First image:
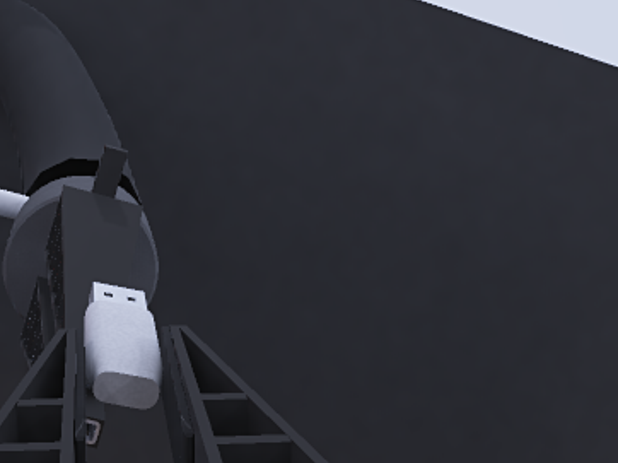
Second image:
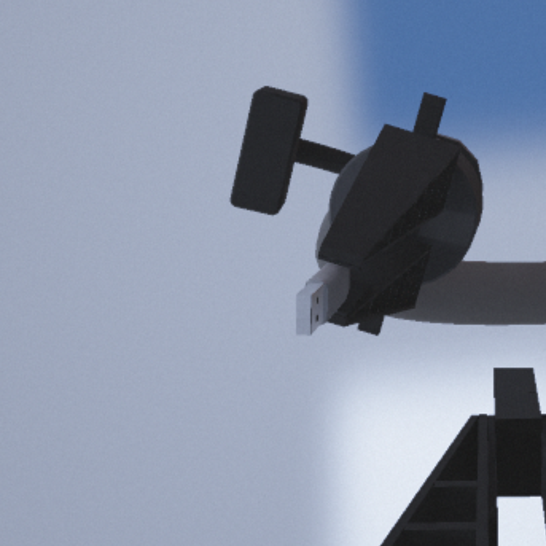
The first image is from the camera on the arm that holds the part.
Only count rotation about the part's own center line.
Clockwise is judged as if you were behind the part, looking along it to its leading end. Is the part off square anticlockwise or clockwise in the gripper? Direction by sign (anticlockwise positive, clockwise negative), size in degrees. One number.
-13.4

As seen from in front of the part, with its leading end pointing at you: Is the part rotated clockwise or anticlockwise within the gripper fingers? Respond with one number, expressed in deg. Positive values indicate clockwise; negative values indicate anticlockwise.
-13.4
